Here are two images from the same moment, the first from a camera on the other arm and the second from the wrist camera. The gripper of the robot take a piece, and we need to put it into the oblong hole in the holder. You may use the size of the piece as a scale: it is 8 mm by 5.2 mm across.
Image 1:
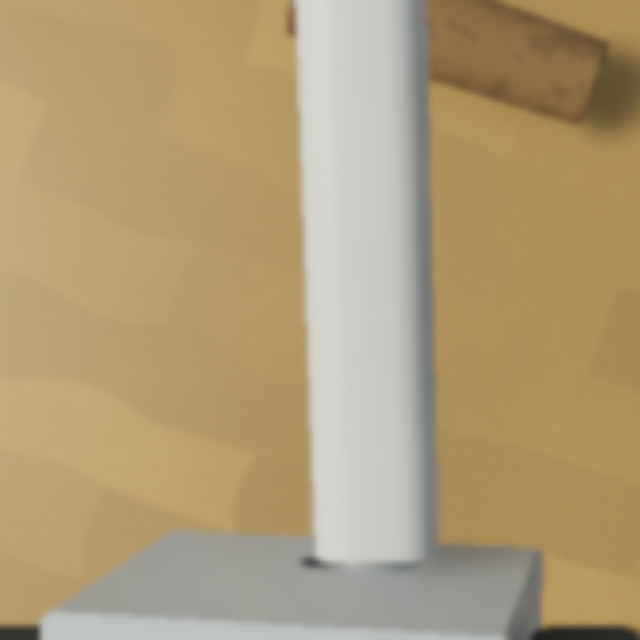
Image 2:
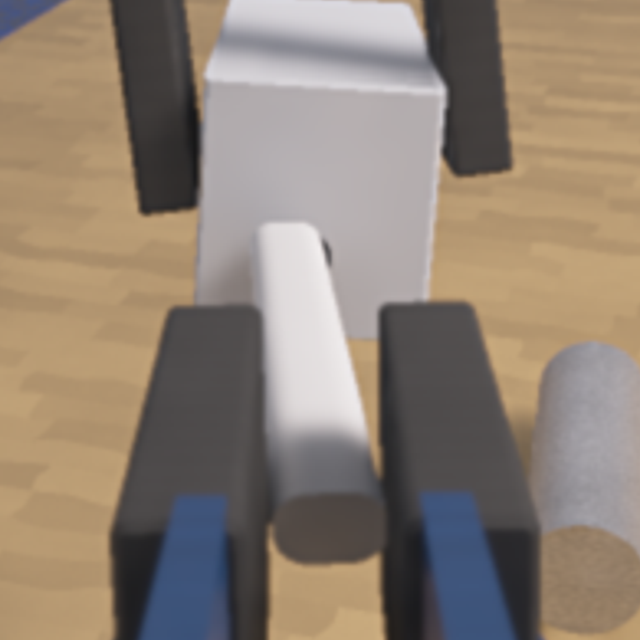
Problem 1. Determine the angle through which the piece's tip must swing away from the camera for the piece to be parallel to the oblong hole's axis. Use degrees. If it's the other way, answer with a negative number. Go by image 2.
-2.0
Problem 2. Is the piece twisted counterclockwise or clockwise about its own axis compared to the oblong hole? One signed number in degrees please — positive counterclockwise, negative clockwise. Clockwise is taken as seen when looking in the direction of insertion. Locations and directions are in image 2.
+4.8
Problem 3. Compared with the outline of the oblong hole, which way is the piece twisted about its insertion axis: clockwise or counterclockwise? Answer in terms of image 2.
It's twisted counterclockwise.
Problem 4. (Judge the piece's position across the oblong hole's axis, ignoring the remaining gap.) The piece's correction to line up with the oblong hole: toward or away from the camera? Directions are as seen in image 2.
Away
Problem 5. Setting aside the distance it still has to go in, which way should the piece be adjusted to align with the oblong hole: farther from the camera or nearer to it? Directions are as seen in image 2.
Farther
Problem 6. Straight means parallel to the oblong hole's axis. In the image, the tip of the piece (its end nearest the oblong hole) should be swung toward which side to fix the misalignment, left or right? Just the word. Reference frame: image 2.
right
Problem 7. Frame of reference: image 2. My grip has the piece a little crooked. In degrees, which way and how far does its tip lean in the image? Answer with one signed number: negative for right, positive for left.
2.8°
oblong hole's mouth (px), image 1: [360, 563]
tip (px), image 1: [377, 553]
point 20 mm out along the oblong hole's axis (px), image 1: [367, 255]
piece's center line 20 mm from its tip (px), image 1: [368, 240]
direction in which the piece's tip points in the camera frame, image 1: [0.04, 0.98, 0.22]
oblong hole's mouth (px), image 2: [295, 256]
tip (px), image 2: [284, 245]
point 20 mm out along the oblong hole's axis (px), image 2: [294, 307]
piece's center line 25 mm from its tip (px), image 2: [293, 302]
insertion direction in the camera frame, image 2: [0.03, -0.27, 0.96]
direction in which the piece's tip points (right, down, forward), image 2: [-0.02, -0.23, 0.97]
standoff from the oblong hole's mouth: 1.1 mm
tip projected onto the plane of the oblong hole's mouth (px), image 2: [285, 242]
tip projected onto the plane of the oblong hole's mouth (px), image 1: [377, 569]
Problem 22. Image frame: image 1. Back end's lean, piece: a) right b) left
b
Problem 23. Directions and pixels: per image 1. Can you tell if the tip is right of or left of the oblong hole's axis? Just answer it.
right
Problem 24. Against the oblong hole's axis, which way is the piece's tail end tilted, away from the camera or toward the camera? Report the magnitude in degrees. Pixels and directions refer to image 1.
1.6° toward
